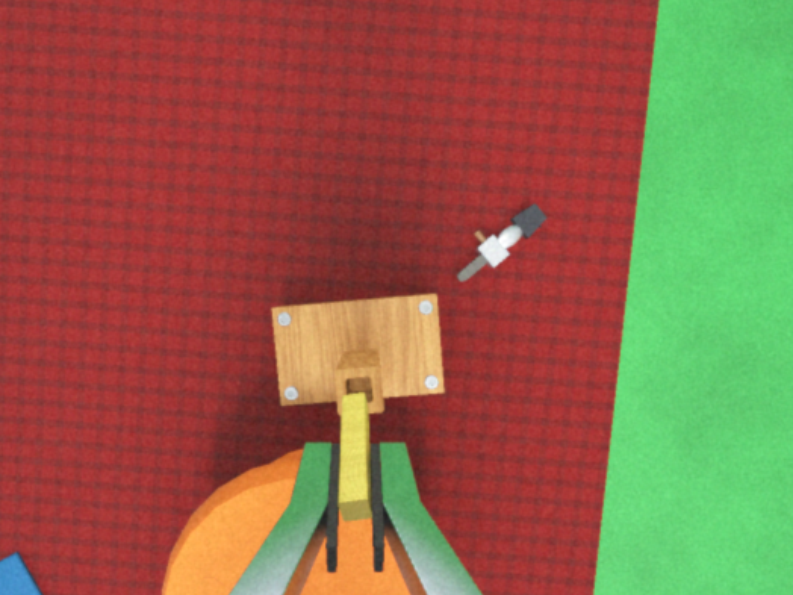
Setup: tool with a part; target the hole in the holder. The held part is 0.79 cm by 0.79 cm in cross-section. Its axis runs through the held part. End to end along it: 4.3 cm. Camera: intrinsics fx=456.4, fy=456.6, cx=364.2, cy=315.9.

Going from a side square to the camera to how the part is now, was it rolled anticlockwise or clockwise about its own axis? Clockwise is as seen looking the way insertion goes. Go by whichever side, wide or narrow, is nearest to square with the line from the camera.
Anticlockwise

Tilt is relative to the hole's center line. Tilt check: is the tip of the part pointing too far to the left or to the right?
left

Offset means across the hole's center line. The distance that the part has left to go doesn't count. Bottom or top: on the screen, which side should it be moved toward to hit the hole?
top

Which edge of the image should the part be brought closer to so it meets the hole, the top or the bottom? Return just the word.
top

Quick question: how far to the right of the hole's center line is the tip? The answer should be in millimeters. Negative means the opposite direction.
-1.3

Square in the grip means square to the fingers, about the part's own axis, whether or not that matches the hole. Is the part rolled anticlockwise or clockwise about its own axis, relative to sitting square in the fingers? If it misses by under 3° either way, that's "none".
Anticlockwise

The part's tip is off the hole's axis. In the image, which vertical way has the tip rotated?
Up

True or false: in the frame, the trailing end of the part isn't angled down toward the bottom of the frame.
False
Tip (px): (355, 403)
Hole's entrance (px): (359, 391)
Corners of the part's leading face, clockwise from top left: (341, 395), (364, 392), (368, 409), (346, 413)
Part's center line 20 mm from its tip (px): (355, 445)
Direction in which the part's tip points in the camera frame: [-0.02, -0.49, 0.87]
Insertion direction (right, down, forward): [0.01, -0.06, 1.00]
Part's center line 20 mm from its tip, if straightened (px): (353, 419)
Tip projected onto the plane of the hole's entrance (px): (355, 401)
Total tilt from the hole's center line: 26°
